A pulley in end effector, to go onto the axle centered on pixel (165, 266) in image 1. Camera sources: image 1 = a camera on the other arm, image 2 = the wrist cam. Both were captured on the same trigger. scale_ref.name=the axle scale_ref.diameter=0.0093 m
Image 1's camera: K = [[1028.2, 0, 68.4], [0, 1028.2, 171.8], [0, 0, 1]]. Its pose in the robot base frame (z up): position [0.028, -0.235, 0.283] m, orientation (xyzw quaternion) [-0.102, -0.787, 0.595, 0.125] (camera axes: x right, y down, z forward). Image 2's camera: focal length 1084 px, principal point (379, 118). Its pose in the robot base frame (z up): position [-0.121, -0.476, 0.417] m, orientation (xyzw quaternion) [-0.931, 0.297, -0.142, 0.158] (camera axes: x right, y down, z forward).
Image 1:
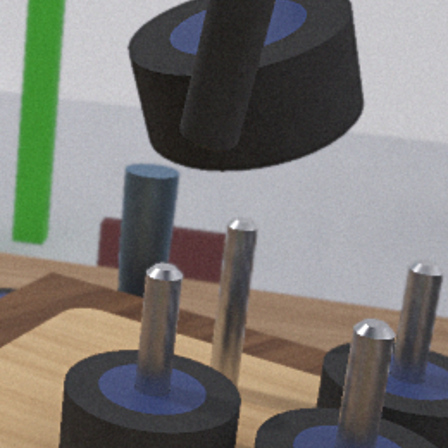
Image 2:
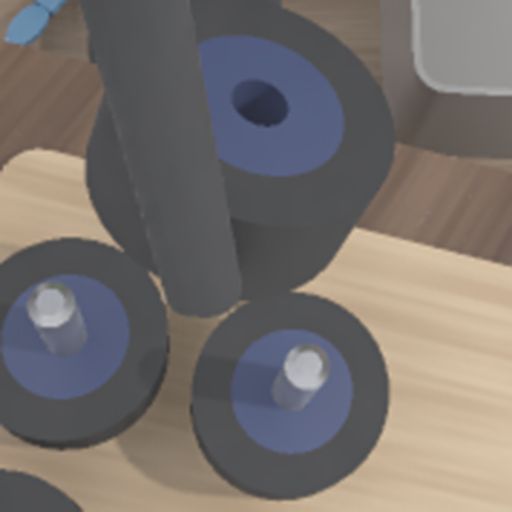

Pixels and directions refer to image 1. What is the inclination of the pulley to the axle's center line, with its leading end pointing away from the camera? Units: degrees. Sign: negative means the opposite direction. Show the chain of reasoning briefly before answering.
If it were straight, the pulley would be seen about 79° from end-on
It's seen about 63° from end-on
Its back end leans 79 - 63 = 16° toward the camera, so its leading end points away from the camera
Answer: +16

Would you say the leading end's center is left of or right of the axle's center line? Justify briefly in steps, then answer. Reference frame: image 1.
Leading end at (254, 118), axle at (165, 266)
Gap along the axis ≈ 45.6 mm
Pushed straight on, it lands at (229, 313)
Its miss has a component of 68.9 px right
Scale that way ≈ 4.18 px/mm
Offset = 68.9 / 4.18 = 16.5 mm
Answer: right

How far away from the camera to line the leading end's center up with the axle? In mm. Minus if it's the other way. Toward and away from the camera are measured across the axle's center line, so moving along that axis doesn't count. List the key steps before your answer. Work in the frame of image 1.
Leading end at (254, 118), axle at (165, 266)
Gap along the axis ≈ 45.6 mm
Pushed straight on, it lands at (229, 313)
Its miss has a component of 37.8 px toward the camera
Scale that way ≈ 1.48 px/mm
Offset = 37.8 / 1.48 = 25.5 mm
Answer: +25.5

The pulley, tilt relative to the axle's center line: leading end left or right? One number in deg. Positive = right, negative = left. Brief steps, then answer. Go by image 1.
Leading end at (254, 118)
10 mm back along its center line: (246, 77)
If it were straight, that would be at (260, 73)
The difference has a component of 13.1 px left
At about 4.75 px/mm, that's 13.1 / 4.75 = 2.8 mm
Its back end leans asin(2.8 / 10) = 16° that way, so its leading end points right
Answer: +16

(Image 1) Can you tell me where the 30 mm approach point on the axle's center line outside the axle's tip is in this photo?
(177, 152)

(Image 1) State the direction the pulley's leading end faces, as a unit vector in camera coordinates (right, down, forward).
[0.24, 0.86, 0.46]

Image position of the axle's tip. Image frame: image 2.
(308, 364)

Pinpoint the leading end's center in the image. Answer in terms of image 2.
(221, 183)

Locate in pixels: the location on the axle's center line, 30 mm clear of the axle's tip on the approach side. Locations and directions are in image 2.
(327, 335)

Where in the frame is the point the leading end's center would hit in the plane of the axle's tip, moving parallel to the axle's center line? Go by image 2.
(212, 254)
